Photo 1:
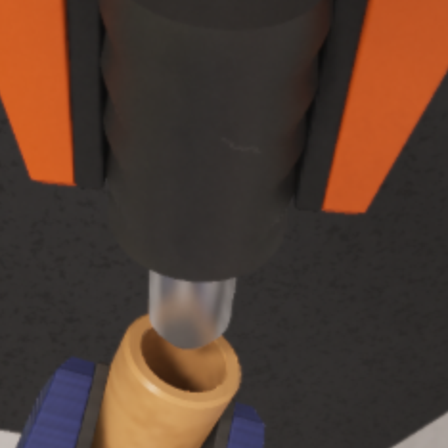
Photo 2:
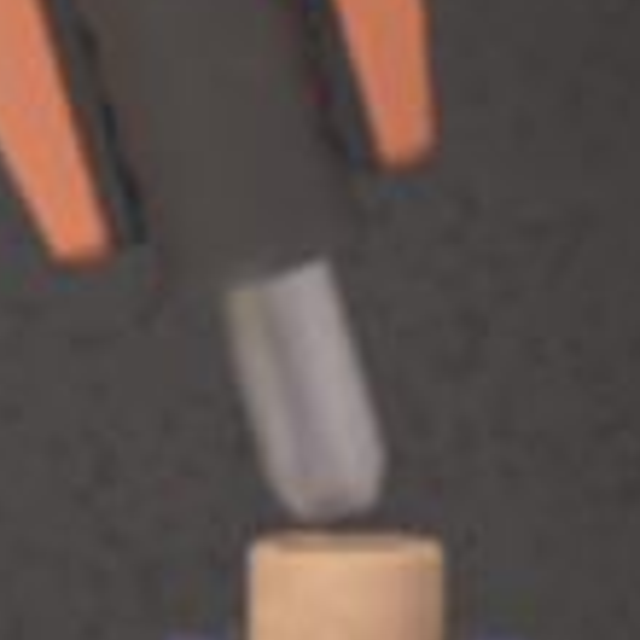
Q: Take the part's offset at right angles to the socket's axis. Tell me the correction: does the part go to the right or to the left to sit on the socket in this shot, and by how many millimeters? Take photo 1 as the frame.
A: To the right, 0.9 millimeters
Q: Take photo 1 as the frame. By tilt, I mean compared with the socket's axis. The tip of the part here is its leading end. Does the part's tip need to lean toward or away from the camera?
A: It needs to lean toward the camera.
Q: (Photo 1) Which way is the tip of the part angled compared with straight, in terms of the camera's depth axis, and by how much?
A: Away from the camera, 16°
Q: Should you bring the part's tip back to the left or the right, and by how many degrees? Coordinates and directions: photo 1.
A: The left, 13°
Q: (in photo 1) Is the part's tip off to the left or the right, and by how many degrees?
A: The right, 13°
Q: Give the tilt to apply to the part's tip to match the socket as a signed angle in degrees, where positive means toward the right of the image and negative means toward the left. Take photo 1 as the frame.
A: -13°
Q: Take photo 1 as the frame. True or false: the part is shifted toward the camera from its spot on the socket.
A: False
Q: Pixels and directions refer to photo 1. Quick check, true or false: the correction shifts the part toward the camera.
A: True
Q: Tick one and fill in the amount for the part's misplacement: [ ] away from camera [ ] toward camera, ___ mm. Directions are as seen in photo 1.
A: Away from camera, 1.3 mm
